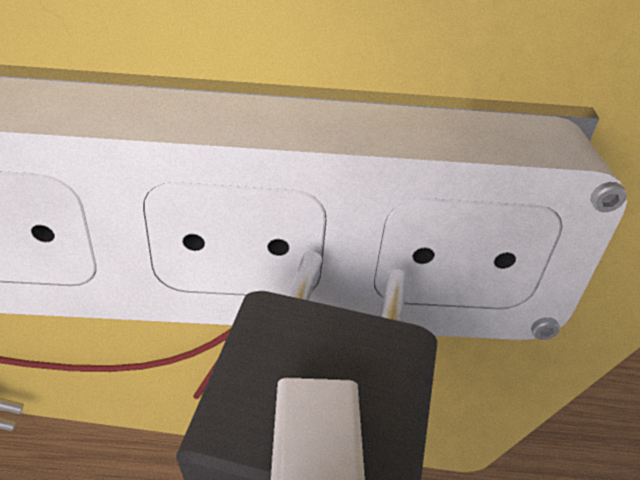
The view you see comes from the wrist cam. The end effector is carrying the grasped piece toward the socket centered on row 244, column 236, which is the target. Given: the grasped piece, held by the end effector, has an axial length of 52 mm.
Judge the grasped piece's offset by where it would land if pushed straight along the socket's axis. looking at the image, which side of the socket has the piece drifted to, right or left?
right
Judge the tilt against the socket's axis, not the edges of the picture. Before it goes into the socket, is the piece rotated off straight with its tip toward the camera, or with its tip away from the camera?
It's rotated with its tip toward the camera.
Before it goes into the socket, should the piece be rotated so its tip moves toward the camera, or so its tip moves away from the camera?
It should be rotated so its tip moves away from the camera.
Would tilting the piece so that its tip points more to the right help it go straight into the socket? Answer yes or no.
no
